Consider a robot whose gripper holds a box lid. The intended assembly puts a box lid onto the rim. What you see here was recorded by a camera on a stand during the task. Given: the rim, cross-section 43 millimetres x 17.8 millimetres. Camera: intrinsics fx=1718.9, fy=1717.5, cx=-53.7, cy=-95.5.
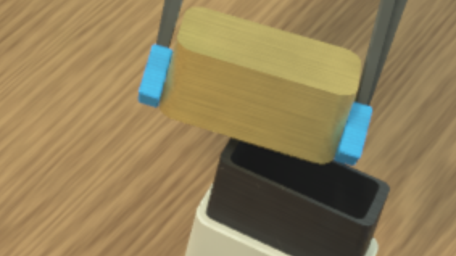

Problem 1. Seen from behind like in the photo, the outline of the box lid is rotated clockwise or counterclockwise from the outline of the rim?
counterclockwise
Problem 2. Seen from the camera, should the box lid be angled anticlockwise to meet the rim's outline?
No
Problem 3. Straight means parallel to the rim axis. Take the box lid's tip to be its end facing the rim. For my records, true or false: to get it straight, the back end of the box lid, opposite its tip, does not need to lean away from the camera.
True
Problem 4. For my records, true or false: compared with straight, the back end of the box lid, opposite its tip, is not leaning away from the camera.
False
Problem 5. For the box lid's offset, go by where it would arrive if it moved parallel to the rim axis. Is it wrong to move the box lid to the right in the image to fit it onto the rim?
No
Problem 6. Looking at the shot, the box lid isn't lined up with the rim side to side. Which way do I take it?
Right
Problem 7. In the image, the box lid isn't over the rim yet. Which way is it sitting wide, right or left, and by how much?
Left, 18 mm
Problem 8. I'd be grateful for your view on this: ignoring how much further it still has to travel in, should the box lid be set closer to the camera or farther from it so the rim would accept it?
closer
